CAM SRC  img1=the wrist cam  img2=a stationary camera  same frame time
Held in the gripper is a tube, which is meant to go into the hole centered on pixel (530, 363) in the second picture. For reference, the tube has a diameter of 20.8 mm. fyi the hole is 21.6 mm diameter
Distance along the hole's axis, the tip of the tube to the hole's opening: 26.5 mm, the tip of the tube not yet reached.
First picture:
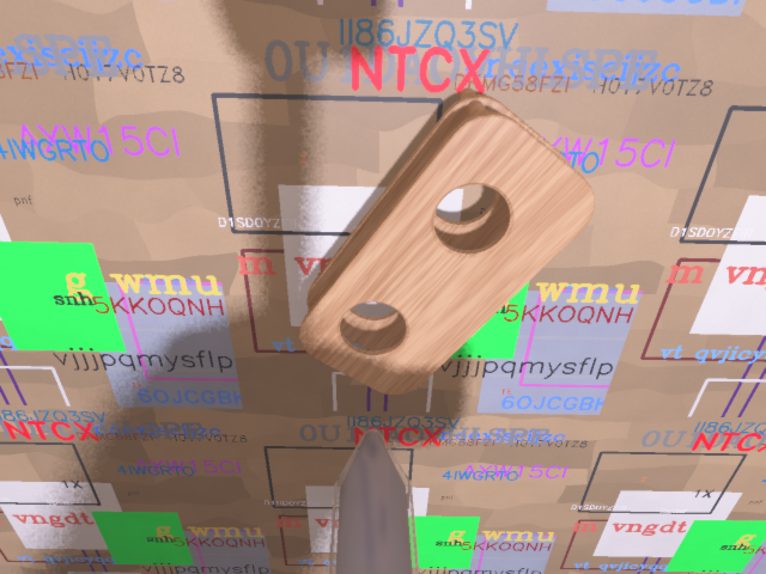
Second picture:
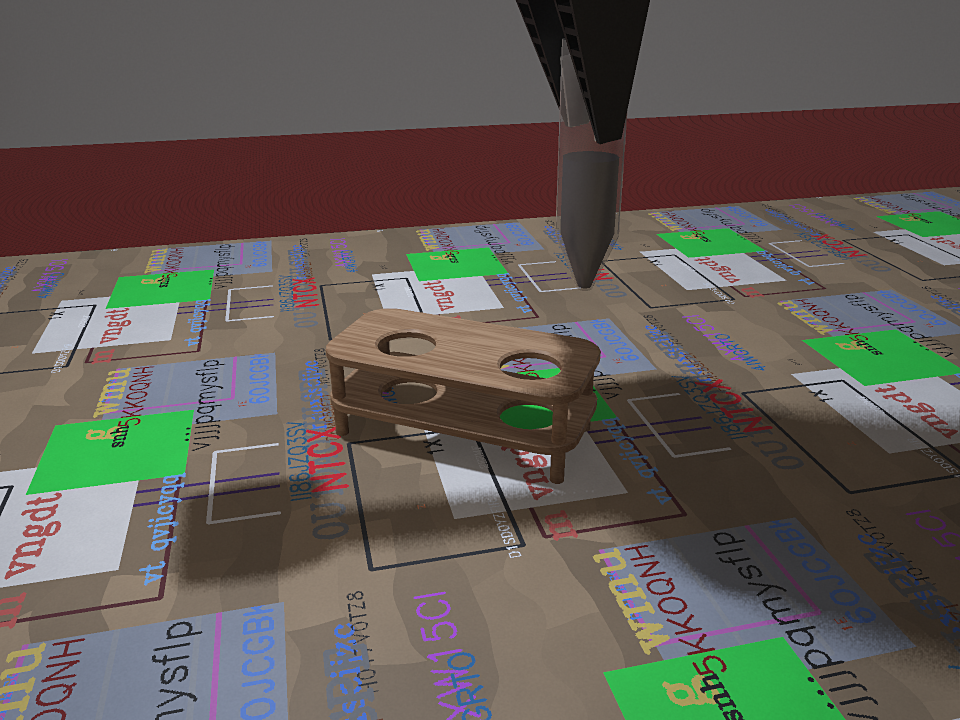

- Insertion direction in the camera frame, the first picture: [0.00, -0.54, 0.84]
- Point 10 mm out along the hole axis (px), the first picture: (372, 351)
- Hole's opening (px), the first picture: (373, 331)
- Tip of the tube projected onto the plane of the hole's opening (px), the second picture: (579, 357)
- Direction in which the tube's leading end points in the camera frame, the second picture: [0.01, 0.90, 0.43]
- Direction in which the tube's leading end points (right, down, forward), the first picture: [-0.03, -0.54, 0.84]
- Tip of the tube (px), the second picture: (584, 288)
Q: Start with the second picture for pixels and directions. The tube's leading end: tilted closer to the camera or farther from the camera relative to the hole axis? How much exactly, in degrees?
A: 1° closer
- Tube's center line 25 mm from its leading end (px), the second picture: (587, 216)
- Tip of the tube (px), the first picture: (372, 434)
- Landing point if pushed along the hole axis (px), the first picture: (373, 374)
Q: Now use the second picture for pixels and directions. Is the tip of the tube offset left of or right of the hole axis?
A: Right
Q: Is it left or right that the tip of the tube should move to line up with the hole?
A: Left
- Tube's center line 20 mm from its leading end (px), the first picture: (373, 493)
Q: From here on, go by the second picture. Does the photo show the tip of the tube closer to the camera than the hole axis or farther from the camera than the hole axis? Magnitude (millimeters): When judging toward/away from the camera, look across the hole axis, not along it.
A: 6.6 mm farther
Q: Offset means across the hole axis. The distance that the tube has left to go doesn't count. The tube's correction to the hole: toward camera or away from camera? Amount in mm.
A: Toward camera, 6.6 mm.
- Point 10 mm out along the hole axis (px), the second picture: (531, 338)
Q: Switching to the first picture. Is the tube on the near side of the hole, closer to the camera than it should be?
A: No
